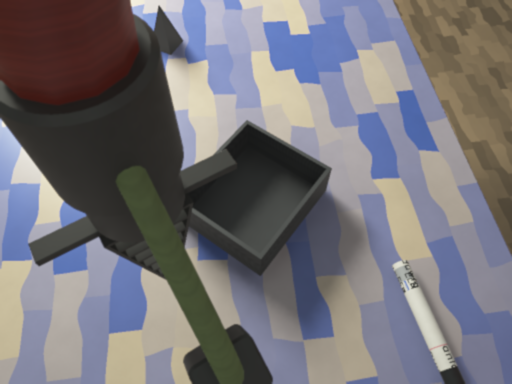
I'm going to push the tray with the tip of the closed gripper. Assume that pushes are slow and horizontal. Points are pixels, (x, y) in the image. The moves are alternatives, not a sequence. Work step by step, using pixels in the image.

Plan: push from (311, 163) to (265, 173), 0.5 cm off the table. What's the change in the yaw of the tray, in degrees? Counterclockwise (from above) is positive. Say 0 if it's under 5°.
Center of mass: (253, 196)
Looking along the push, its line passes 3.1 cm right of the center of mass.
Pushing on the right turns it counterclockwise.
Answer: 13

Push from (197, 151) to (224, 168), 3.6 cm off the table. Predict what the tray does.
Center of mass: (253, 196)
The line of the push goes through the center of mass.
That leaves almost no lever to turn it.
Answer: It slides along with almost no turn.

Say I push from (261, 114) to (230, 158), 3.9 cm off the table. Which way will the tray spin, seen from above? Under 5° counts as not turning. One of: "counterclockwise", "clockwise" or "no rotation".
Center of mass: (253, 196)
Looking along the push, its line passes 3.6 cm right of the center of mass.
Pushing on the right turns it counterclockwise.
Answer: counterclockwise

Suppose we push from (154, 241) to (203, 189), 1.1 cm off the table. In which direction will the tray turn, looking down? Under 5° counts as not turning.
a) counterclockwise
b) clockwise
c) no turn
Center of mass: (253, 196)
Looking along the push, its line passes 5.0 cm left of the center of mass.
Pushing on the left turns it clockwise.
Answer: b

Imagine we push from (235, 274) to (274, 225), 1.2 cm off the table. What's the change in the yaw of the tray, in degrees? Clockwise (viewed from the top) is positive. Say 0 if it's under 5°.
Center of mass: (253, 196)
Looking along the push, its line passes 3.6 cm right of the center of mass.
Pushing on the right turns it counterclockwise.
Answer: -24

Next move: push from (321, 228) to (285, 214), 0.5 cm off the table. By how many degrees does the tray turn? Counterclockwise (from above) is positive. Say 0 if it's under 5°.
Center of mass: (253, 196)
The line of the push goes through the center of mass.
That leaves almost no lever to turn it.
Answer: 0
